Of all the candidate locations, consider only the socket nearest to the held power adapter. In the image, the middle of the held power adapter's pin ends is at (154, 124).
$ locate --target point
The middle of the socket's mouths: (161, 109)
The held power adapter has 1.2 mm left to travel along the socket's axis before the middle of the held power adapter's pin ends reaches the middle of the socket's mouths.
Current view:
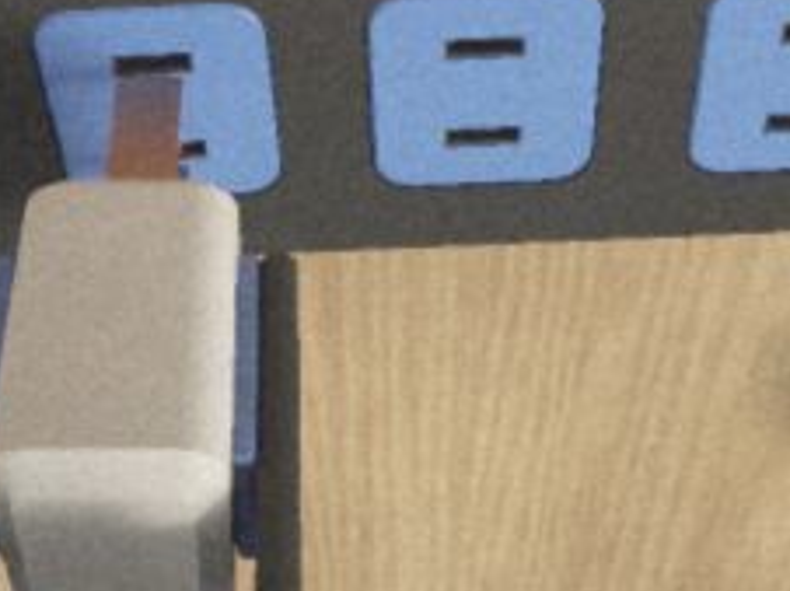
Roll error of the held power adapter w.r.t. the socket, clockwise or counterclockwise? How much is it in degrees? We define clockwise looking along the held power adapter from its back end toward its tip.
clockwise, 4°

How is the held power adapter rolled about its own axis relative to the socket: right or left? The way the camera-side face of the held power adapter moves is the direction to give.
right

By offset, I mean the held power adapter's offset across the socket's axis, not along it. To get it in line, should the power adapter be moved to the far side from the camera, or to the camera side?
To the camera side, 1.0 mm.

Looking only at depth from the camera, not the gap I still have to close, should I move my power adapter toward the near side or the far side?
Toward the near side.

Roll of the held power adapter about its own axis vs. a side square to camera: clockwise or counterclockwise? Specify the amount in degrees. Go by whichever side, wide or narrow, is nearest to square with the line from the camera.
counterclockwise, 7°

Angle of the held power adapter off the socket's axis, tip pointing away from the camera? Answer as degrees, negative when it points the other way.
0
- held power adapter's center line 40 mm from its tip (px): (117, 520)
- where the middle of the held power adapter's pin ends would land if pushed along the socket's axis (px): (155, 115)
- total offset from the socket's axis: 1.1 mm
